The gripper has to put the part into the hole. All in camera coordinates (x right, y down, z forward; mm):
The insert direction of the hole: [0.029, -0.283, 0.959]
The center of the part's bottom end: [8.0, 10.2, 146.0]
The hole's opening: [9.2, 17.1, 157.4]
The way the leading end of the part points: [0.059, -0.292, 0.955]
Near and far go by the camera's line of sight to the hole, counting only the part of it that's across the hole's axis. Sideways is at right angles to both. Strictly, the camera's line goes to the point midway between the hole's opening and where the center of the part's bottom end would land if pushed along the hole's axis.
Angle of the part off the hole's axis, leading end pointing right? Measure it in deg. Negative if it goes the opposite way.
2

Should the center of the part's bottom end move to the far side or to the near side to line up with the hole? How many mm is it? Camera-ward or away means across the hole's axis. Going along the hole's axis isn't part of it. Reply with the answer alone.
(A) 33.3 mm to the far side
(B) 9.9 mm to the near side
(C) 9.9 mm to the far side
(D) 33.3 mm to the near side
C

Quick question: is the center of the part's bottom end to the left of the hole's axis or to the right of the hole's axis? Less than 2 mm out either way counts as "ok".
ok

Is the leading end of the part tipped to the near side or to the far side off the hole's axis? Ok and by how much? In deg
0°
